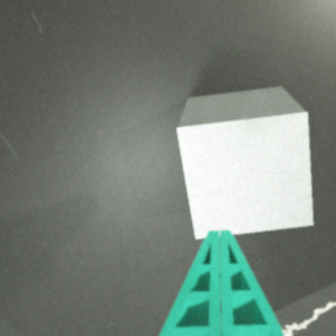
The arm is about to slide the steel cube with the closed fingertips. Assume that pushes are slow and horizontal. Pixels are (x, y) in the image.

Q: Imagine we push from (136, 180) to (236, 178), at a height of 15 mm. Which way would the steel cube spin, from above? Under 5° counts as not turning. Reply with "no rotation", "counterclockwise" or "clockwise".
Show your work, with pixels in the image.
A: In the image, it goes mostly right.
The center of mass is at (243, 154). Projected to the push's height, it's at (241, 143).
The push's line passes below the center of mass.
Pushing right, below the center of mass, turns it counterclockwise.
Answer: counterclockwise
